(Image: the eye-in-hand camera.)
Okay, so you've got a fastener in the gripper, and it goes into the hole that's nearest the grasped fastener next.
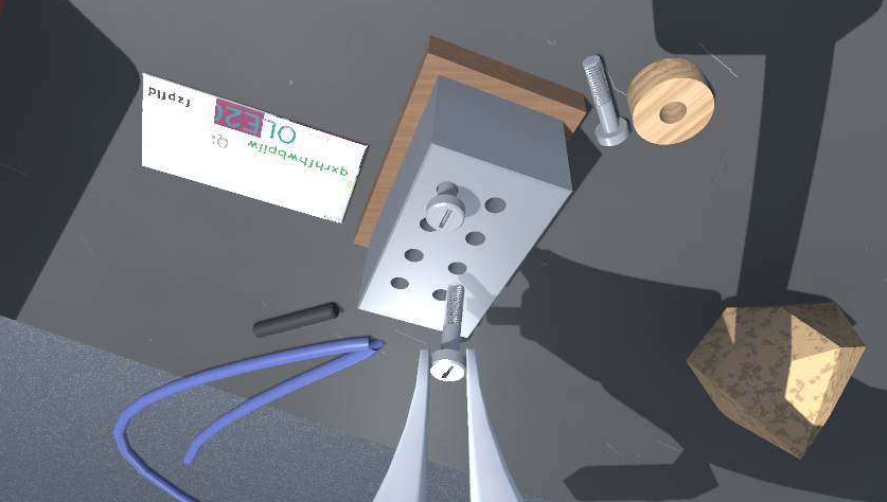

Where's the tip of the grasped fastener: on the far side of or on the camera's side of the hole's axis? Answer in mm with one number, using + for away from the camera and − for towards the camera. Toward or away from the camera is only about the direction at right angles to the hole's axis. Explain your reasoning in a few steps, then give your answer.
Tip at [456, 288], hole at [457, 268]
Gap along the axis ≈ 7.2 mm
Pushed straight in, it lands at [457, 269]
Its miss has a component of 1.2 px away from the camera
Scale that way ≈ 2.32 px/mm
Offset = 1.2 / 2.32 = 0.5 mm
=> 0.5
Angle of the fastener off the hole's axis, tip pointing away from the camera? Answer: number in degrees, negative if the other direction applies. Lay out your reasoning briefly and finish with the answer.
If it were straight, the fastener would be seen about 50° from end-on
It's seen about 50° from end-on
Its back end leans 50 - 50 = 0°
=> 0
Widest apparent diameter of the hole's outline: 19 px
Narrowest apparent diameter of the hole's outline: 13 px
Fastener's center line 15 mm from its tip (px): [451, 332]
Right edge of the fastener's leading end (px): [464, 289]
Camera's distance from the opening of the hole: 17.6 cm
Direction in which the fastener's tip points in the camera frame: [0.09, -0.72, 0.69]
